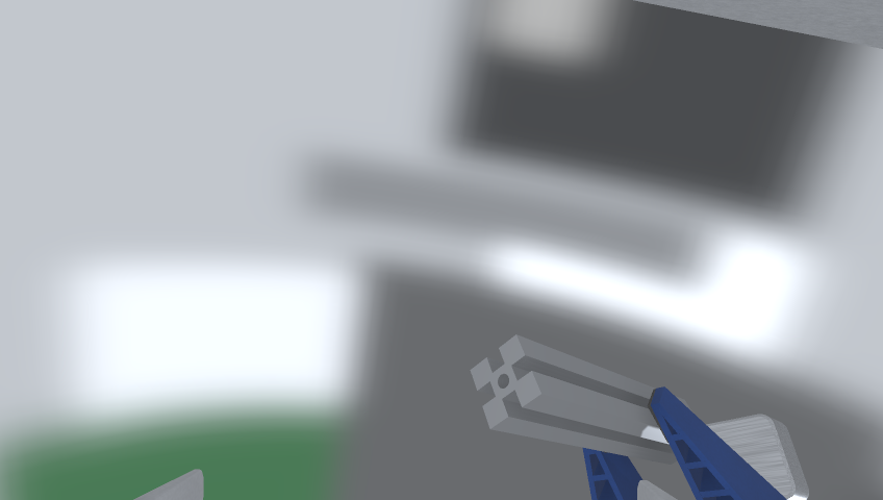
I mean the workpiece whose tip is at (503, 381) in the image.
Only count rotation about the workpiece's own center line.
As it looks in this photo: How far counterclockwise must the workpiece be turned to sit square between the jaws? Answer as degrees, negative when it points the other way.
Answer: -18
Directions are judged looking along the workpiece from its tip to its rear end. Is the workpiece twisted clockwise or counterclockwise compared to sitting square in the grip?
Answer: counterclockwise
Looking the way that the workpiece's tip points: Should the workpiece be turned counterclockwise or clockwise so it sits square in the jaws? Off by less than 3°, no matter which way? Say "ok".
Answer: counterclockwise
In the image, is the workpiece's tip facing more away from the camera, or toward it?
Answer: toward
